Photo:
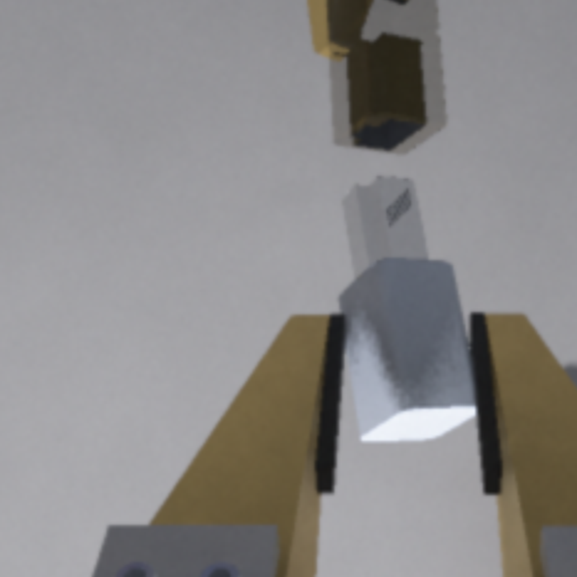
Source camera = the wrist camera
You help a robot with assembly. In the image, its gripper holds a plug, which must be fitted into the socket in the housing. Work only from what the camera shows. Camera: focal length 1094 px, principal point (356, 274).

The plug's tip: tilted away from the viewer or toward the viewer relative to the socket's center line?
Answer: away
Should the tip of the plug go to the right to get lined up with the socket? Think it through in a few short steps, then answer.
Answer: Tip at (378, 193), socket at (389, 135)
Gap along the axis ≈ 9.8 mm
Pushed straight in, it lands at (375, 137)
Its miss has a component of 14.5 px to the left
Scale that way ≈ 6.13 px/mm
Offset = 14.5 / 6.13 = 2.4 mm
Answer: yes
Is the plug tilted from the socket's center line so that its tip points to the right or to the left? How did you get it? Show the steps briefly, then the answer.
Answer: Tip at (378, 193)
30 mm back along its center line: (410, 370)
If it were straight, that would be at (389, 377)
The difference has a component of 20.9 px to the right
At about 6.56 px/mm, that's 20.9 / 6.56 = 3.2 mm
Its back end leans asin(3.2 / 30) = 6° that way, so its tip points to the left
Answer: left
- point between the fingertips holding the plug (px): (407, 325)
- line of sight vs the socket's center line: 68°
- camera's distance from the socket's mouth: 18.0 cm
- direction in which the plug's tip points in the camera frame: [-0.15, -0.91, 0.37]
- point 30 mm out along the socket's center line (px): (401, 314)
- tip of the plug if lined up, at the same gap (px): (393, 192)
